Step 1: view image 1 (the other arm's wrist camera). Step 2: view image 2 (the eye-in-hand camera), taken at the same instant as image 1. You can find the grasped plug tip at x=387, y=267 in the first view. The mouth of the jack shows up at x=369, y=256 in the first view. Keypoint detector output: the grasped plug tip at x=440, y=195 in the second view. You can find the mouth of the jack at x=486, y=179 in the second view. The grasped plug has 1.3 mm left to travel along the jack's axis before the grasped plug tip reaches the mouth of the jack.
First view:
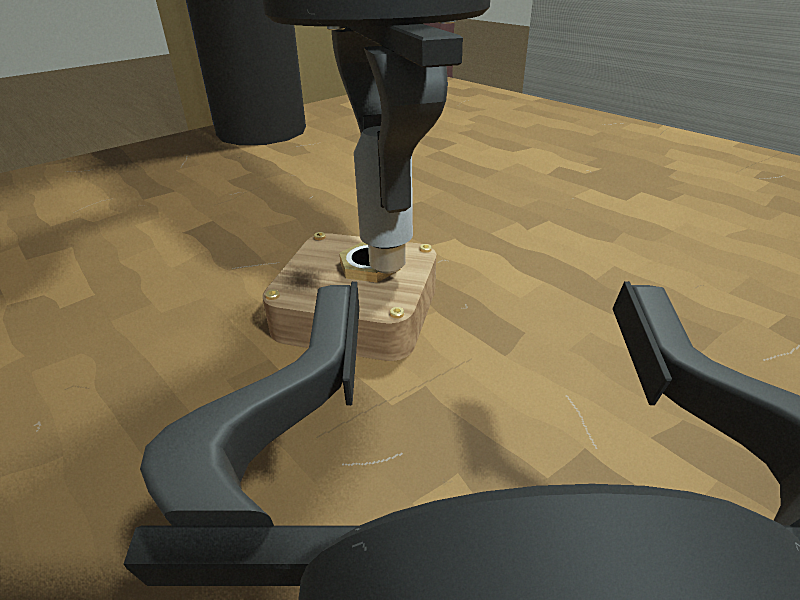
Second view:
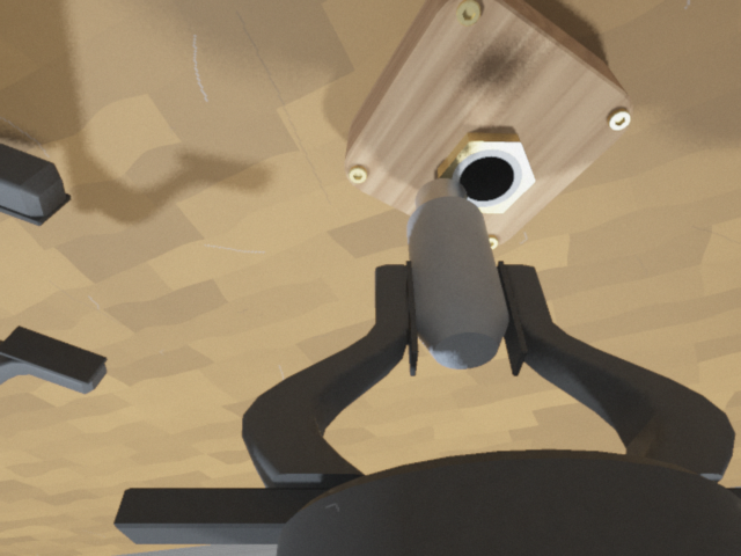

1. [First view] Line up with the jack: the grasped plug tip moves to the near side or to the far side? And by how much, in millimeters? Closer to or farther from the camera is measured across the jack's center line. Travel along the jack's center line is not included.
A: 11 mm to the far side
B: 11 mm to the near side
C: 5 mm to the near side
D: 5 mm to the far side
A

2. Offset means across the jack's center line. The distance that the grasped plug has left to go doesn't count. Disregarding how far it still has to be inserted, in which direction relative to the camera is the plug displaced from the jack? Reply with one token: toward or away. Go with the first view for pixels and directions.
toward
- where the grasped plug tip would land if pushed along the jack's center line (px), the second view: x=439, y=192
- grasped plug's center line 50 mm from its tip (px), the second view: x=463, y=339
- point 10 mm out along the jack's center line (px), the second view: x=491, y=202
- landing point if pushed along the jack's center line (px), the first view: x=387, y=269

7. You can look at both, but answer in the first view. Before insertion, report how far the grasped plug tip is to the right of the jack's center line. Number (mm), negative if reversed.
7

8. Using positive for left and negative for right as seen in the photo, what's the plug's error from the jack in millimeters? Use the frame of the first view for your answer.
-7 mm
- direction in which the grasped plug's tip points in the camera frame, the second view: [0.00, -0.72, 0.69]
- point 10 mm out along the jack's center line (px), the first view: x=368, y=235
